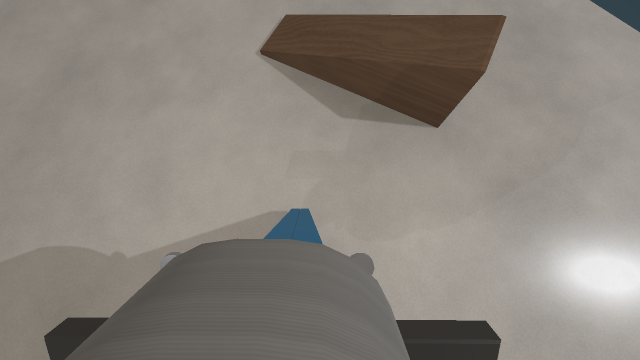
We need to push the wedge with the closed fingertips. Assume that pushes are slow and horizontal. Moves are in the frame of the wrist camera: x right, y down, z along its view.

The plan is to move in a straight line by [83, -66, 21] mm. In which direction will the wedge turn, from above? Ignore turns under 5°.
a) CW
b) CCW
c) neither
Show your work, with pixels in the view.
The push goes from [300, 220] to [455, 93].
In the view, it goes mostly right.
The center of mass is at [387, 60]. Projected to the push's height, it's at [383, 73].
The push's line passes below the center of mass.
Pushing right, below the center of mass, turns it counterclockwise.
Answer: b
